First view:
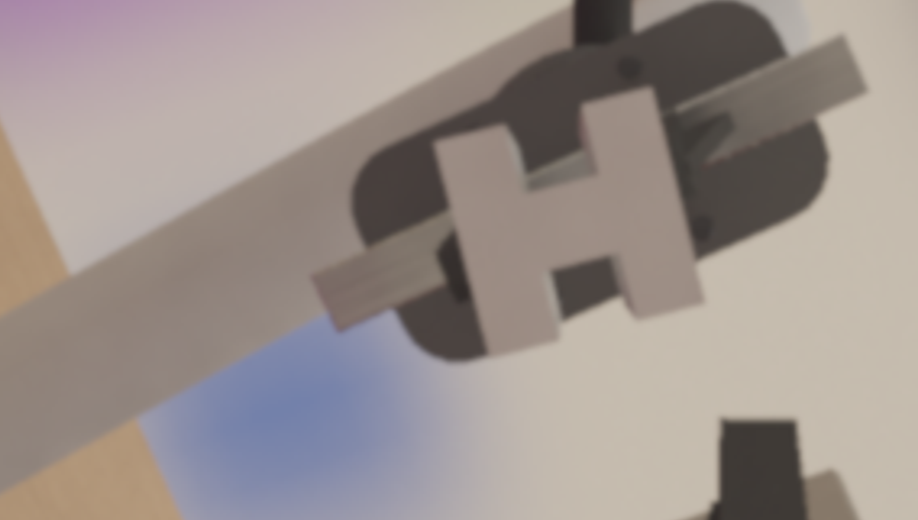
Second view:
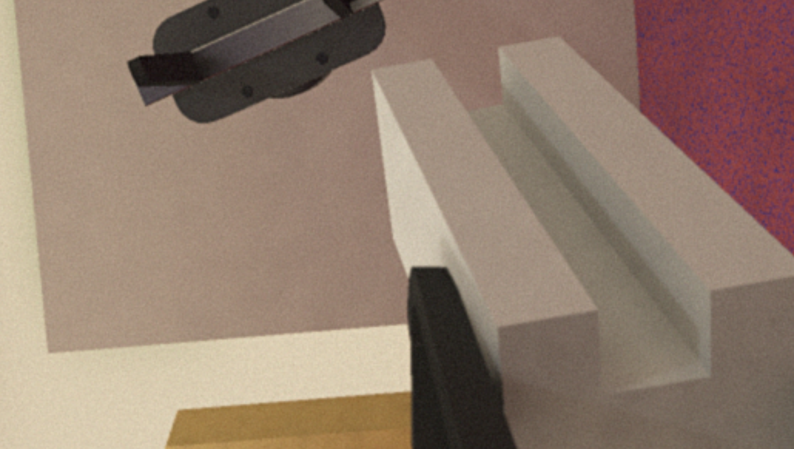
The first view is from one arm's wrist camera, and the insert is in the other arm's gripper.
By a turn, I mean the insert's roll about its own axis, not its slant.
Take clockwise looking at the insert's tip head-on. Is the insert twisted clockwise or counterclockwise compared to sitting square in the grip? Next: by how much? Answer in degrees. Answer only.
Clockwise, 10°
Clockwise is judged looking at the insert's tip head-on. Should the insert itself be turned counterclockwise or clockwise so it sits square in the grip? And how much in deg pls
Counterclockwise, 10°
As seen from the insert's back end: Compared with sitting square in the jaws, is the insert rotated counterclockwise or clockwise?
Counterclockwise
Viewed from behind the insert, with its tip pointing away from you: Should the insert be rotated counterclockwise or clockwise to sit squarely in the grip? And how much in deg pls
Clockwise, 10°
